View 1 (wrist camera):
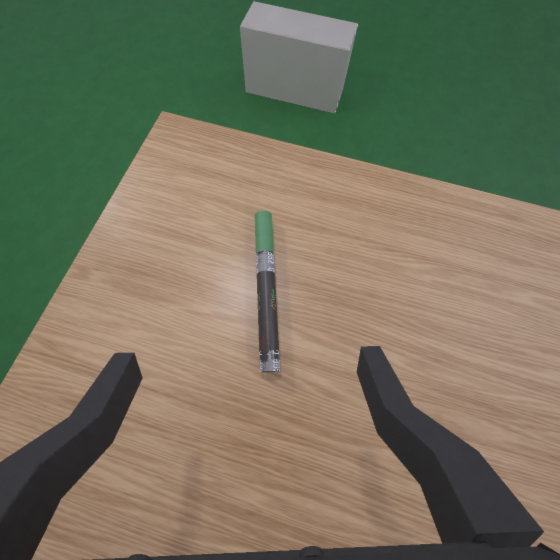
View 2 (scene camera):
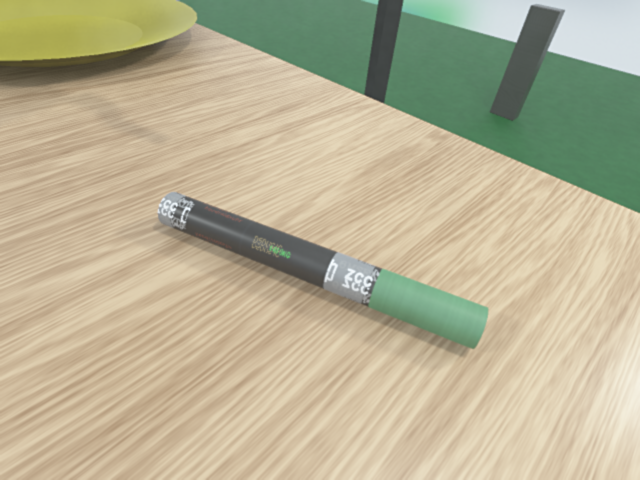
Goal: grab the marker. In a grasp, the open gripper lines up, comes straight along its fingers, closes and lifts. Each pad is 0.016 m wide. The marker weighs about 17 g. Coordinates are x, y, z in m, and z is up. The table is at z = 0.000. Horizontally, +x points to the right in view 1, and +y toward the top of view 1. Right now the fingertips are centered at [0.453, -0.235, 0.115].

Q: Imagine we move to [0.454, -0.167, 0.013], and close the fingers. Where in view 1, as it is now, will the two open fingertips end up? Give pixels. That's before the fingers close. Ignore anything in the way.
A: [205, 290] and [320, 288]

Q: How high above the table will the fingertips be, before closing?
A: 0.013 m

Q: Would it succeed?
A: Yes
